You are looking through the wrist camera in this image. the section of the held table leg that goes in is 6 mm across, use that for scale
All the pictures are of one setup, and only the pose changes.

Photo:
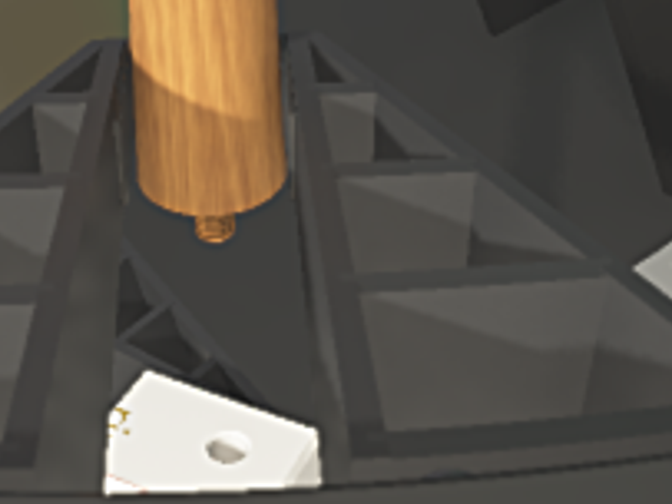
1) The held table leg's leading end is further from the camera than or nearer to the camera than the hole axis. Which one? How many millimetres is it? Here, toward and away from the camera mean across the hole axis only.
0 mm
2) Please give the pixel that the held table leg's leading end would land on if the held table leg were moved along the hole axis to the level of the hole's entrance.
[228, 447]
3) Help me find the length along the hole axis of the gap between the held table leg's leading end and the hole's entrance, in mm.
48 mm

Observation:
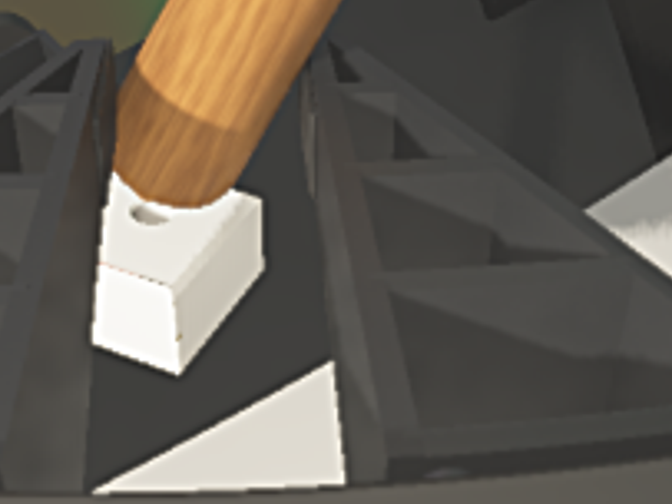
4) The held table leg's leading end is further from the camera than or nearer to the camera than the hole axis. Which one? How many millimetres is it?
nearer, 4 mm
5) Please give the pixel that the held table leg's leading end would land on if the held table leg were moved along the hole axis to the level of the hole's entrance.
[151, 224]
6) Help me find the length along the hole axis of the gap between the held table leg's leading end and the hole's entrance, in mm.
7 mm

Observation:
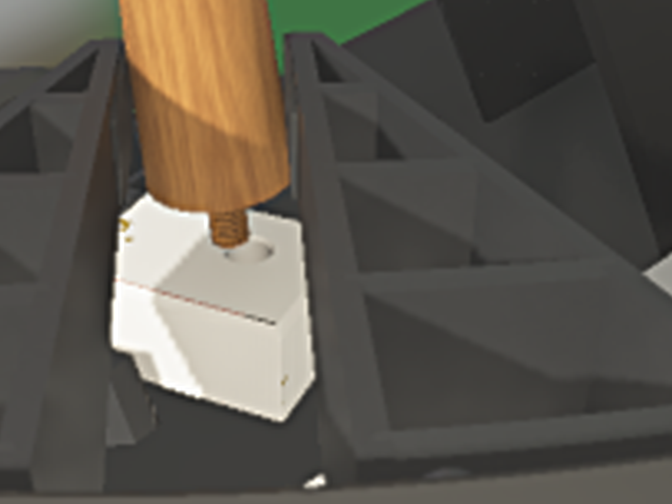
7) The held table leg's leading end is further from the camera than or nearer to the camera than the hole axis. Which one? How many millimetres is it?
nearer, 1 mm
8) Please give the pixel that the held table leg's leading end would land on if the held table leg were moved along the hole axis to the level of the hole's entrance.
[232, 254]
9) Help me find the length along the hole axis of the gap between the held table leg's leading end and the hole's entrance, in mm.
3 mm

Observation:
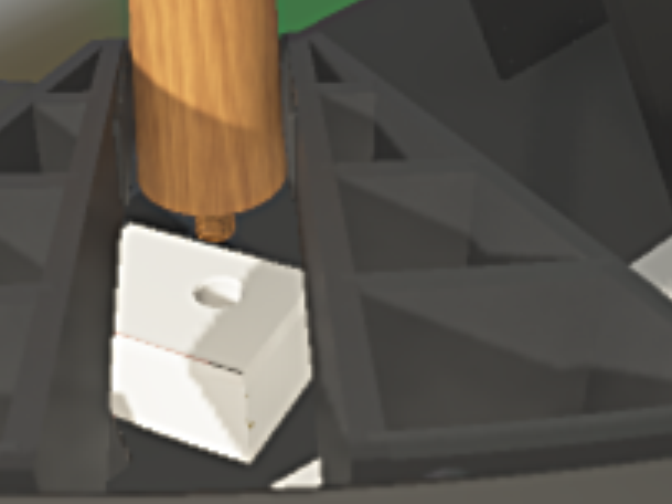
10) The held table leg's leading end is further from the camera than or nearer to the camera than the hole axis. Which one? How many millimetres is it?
further, 2 mm
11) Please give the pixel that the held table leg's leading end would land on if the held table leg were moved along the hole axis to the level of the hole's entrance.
[219, 284]
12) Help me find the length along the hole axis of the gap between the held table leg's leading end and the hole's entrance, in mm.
10 mm

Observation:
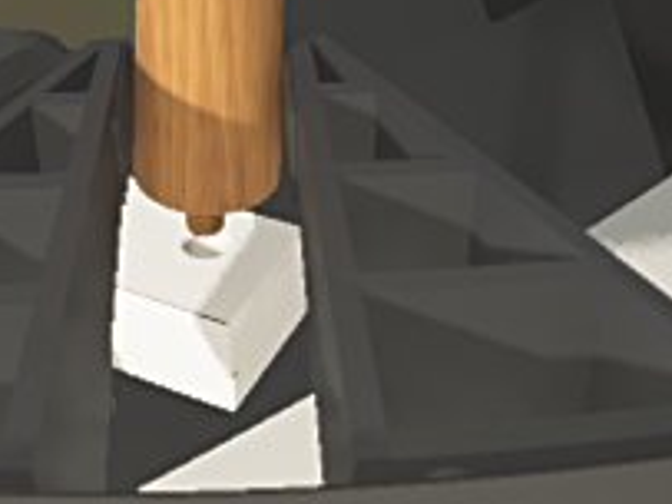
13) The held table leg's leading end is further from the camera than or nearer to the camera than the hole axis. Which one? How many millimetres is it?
nearer, 5 mm
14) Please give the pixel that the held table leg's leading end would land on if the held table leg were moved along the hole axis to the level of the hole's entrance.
[207, 262]
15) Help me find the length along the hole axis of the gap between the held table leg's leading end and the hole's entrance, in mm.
7 mm

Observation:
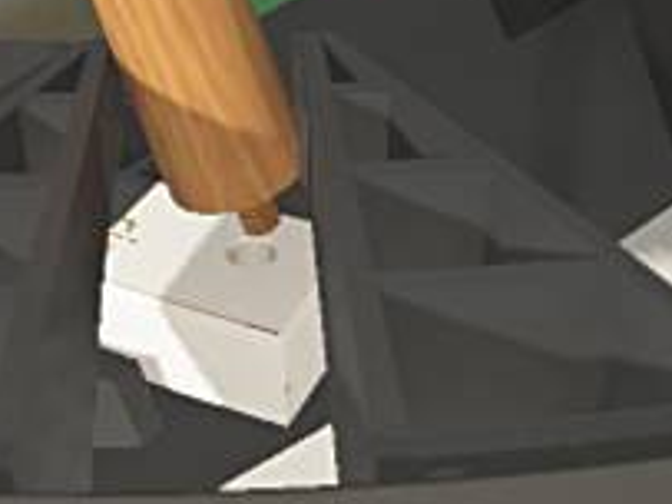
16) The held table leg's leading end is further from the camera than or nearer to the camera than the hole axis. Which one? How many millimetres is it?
further, 1 mm
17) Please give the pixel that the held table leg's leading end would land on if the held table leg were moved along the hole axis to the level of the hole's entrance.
[264, 245]
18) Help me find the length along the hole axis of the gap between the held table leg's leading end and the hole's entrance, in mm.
4 mm

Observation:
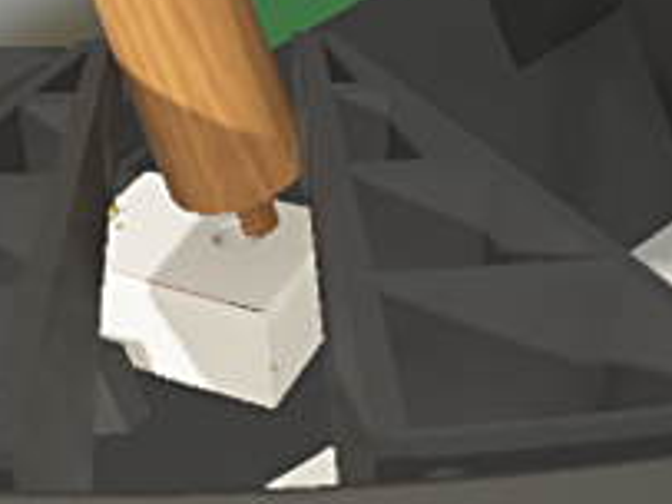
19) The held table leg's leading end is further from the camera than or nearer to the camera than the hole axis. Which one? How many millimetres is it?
0 mm
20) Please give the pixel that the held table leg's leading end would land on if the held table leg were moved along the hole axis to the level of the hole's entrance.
[262, 230]
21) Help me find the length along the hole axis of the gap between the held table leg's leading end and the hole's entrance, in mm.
1 mm

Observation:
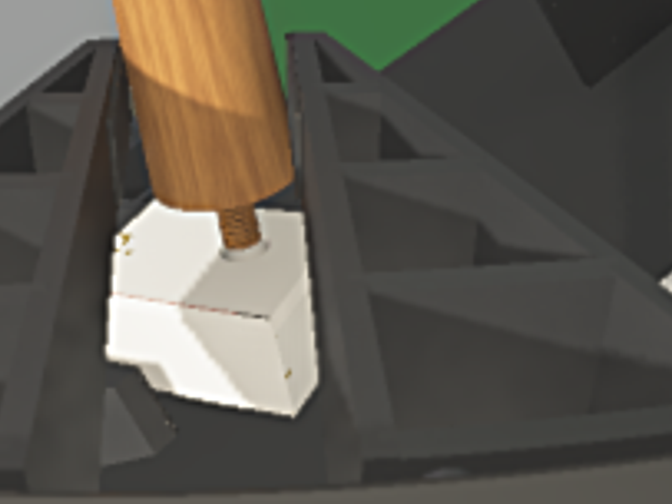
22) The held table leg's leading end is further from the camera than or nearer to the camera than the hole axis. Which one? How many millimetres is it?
nearer, 1 mm
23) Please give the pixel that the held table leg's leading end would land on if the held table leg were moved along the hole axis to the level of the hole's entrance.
[245, 252]
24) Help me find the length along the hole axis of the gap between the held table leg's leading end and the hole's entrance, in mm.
2 mm
